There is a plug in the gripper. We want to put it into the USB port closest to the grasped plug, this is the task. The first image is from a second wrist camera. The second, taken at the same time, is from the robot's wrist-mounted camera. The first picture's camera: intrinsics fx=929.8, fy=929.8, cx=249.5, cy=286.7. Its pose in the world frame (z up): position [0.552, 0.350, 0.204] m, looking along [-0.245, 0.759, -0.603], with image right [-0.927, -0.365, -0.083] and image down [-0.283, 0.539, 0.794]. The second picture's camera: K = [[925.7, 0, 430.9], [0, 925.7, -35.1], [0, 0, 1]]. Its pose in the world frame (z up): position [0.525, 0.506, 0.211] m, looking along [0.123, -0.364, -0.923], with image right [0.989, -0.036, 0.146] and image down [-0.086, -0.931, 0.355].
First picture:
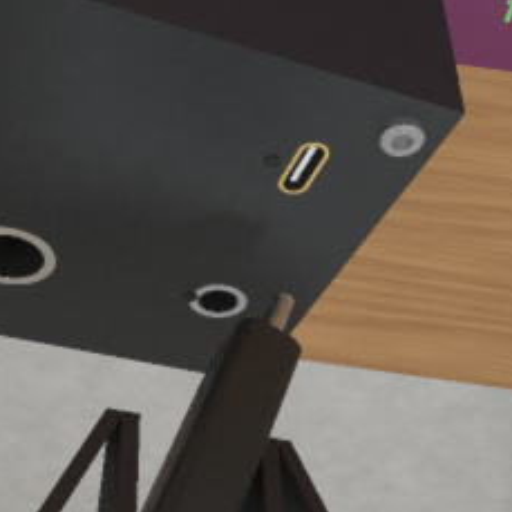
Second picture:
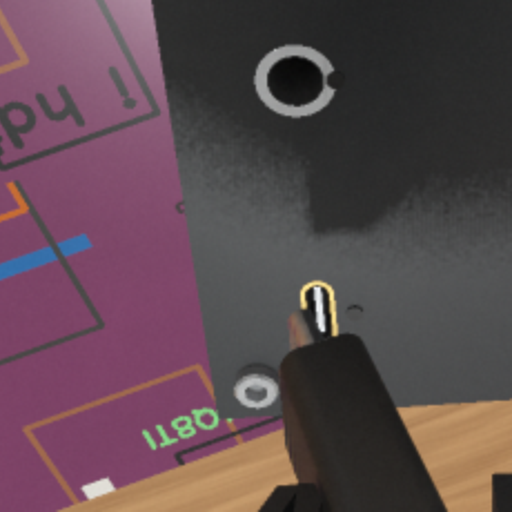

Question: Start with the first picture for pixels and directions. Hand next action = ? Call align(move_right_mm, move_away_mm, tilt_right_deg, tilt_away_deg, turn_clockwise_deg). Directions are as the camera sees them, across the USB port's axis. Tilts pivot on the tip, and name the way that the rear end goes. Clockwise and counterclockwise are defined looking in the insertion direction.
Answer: align(4.2, -9.1, 19, 9, -1)
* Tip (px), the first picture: [274, 310]
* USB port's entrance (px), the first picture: [303, 168]
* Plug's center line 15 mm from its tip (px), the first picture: [234, 404]
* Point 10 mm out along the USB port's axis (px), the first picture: [306, 231]
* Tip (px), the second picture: [301, 340]
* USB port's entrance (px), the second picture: [319, 314]
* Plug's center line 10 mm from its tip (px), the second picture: [332, 414]
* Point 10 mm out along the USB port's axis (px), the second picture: [313, 380]
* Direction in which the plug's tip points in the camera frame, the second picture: [-0.40, -0.32, 0.86]
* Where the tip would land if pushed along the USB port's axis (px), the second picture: [312, 244]
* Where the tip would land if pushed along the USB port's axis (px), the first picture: [272, 216]
